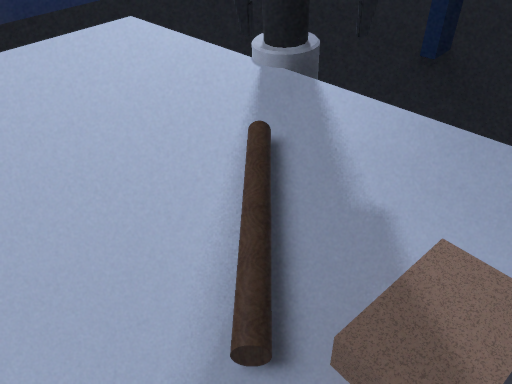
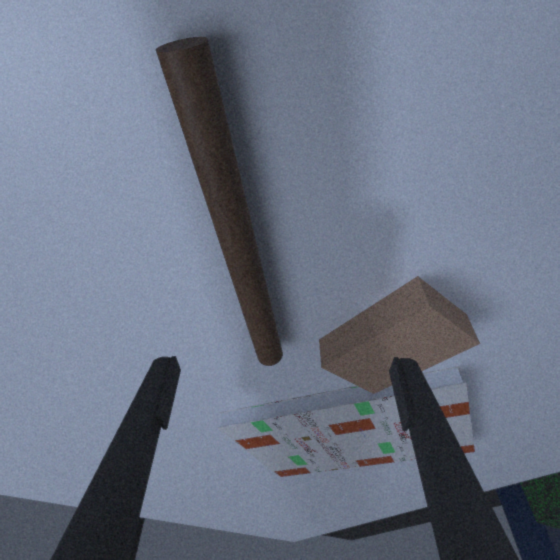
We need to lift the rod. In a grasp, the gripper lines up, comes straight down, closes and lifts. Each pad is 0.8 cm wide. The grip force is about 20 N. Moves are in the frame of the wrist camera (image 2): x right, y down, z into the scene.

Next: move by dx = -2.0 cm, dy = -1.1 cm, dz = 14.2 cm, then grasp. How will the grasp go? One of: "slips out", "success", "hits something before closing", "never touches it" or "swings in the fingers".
success
